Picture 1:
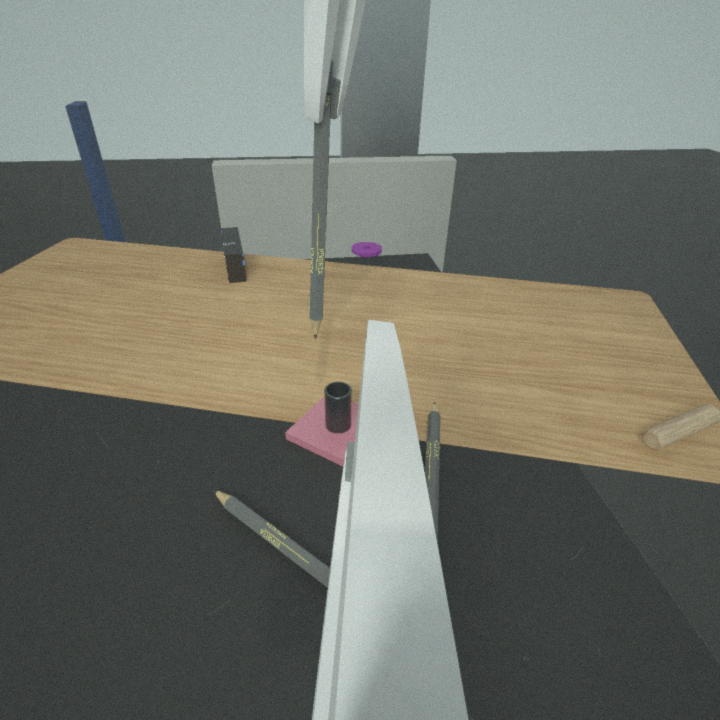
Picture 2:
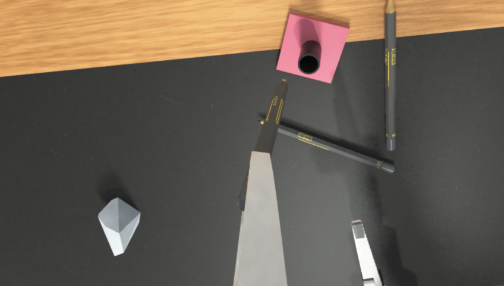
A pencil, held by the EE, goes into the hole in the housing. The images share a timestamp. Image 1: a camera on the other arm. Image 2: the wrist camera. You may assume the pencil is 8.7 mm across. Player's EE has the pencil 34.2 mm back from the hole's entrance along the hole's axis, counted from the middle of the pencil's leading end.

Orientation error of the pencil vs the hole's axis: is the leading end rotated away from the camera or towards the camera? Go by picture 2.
Away
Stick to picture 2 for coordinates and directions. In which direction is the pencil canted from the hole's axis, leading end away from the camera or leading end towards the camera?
Away
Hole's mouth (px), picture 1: [338, 389]
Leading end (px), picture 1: [315, 338]
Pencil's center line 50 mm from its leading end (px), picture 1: [318, 260]
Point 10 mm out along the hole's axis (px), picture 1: [337, 377]
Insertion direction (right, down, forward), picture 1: [-0.02, 0.82, 0.58]
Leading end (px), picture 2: [284, 79]
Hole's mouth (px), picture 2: [308, 64]
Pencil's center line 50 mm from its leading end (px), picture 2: [276, 106]
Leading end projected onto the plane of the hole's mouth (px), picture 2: [289, 60]
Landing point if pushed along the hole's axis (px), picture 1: [317, 382]
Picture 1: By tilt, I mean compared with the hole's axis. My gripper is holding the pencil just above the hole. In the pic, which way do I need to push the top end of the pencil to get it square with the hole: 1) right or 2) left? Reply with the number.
2
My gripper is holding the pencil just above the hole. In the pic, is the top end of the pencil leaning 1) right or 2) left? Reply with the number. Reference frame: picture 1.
1
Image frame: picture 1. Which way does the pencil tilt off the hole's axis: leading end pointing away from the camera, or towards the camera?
Towards
